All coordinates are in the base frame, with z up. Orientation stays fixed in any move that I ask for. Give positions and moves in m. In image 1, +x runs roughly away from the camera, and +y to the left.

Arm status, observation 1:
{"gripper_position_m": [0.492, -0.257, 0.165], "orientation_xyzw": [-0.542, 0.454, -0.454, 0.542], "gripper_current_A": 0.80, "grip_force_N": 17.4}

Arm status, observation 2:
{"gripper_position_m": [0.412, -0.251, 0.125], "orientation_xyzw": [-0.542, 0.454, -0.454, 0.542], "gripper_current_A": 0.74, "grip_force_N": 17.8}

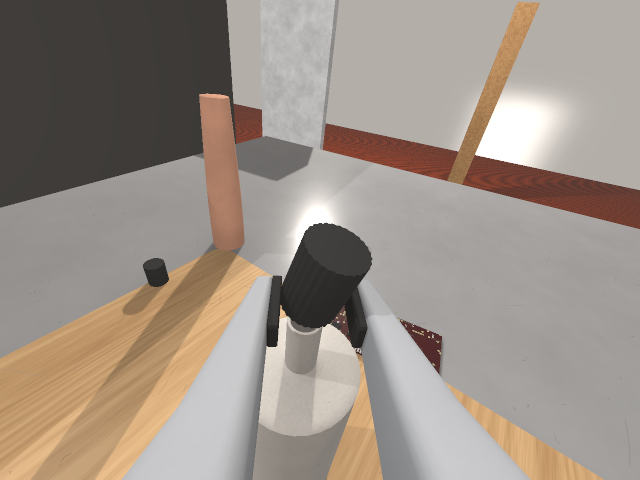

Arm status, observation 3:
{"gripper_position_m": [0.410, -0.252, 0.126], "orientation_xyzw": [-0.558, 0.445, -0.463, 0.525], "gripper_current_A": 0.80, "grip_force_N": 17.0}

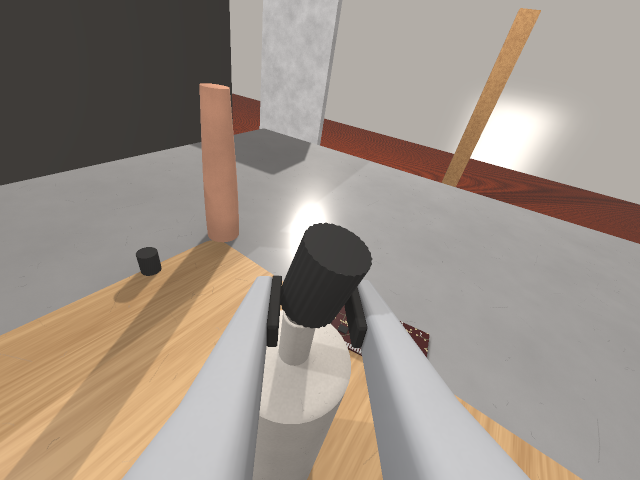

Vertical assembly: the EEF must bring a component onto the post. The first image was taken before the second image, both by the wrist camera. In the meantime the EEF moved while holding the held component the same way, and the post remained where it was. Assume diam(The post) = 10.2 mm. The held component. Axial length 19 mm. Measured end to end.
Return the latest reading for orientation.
[-0.558, 0.445, -0.463, 0.525]
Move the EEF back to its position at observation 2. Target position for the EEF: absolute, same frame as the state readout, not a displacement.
[0.412, -0.251, 0.125]
